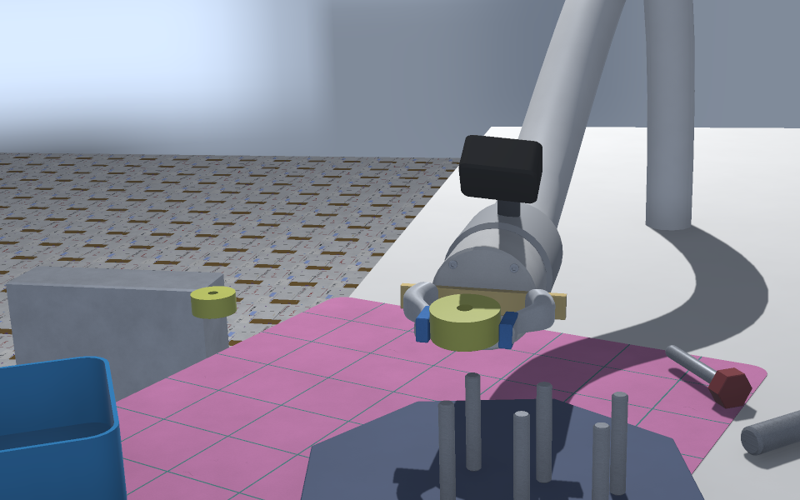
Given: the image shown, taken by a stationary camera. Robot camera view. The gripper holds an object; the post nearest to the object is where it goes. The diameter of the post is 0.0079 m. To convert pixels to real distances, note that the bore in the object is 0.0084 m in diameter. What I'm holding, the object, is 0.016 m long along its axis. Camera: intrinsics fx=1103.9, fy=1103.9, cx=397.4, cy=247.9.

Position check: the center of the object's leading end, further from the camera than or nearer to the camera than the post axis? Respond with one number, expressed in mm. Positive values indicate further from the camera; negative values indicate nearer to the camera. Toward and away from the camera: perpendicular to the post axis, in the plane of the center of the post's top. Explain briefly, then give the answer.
Lower end at [465, 336], post at [472, 374]
Gap along the axis ≈ 20.6 mm
Pushed straight on, it lands at [466, 374]
Its miss has a component of 0.7 px further from the camera
Scale that way ≈ 0.73 px/mm
Offset = 0.7 / 0.73 = 1.0 mm
Answer: 1.0

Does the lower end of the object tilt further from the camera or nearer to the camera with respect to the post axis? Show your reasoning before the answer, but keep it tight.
Lower end at [465, 336]
10 mm back along its center line: [465, 318]
If it were straight, that would be at [465, 318]
The difference has a component of 0.6 px nearer to the camera
At about 0.65 px/mm, that's 0.6 / 0.65 = 0.9 mm
Its rear end leans asin(0.9 / 10) = 5° that way, so its lower end points further from the camera
Answer: Further
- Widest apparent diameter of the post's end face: 12 px
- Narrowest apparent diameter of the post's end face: 5 px
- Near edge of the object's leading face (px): [465, 352]
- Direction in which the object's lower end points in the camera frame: [0.04, 0.94, 0.35]
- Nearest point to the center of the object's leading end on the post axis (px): [472, 337]
